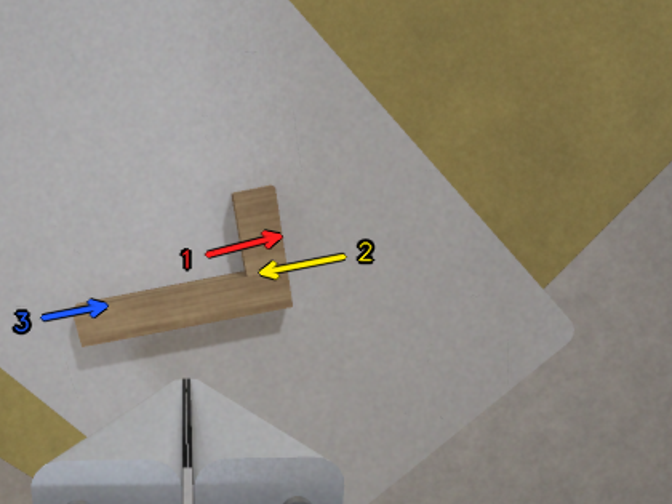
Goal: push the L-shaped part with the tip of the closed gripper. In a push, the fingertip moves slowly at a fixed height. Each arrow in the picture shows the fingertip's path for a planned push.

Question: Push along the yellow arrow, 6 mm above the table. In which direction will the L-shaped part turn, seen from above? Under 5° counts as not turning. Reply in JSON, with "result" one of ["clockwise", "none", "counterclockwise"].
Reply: {"result": "none"}
